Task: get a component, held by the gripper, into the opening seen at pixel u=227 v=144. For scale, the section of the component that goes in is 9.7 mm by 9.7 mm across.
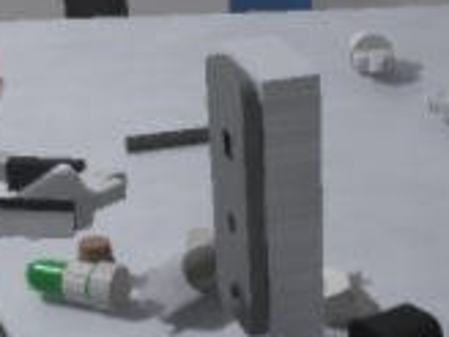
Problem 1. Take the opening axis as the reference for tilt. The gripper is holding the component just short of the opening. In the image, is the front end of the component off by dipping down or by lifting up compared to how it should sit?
up
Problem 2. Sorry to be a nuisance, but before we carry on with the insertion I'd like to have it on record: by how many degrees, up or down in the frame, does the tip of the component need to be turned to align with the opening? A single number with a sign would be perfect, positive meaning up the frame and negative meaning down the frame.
-12°
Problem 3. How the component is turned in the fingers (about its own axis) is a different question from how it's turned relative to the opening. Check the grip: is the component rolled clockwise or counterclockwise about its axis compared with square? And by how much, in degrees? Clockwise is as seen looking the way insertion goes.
Unclear from this view: somewhere between 22 degrees clockwise and 27 degrees counterclockwise. I'd look again from closer, or from another side.
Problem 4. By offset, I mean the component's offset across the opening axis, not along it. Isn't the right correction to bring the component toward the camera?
Yes
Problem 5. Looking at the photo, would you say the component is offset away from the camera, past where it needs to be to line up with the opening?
Yes
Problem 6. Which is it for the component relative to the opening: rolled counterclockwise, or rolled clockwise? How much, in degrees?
Hard to tell from this view: probably between 29 degrees clockwise and 20 degrees counterclockwise. I'd look again from closer, or from another side.
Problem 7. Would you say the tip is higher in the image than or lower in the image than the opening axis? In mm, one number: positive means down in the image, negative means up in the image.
6
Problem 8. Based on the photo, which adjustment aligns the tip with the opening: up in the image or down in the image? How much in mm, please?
6 mm up
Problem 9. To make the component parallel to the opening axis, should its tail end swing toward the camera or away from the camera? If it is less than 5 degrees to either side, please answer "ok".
away
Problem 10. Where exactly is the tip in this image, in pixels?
(123, 176)
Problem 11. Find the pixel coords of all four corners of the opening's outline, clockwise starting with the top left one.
(223, 126), (230, 135), (232, 162), (224, 153)
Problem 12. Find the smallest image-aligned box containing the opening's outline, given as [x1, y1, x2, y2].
[223, 126, 232, 162]
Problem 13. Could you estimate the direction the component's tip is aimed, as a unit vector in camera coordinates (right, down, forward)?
[0.79, -0.44, 0.43]
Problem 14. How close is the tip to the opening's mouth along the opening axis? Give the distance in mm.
36 mm
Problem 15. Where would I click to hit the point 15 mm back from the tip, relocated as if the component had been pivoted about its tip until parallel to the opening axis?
(86, 182)
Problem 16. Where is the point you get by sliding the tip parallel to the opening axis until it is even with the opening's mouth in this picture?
(214, 163)
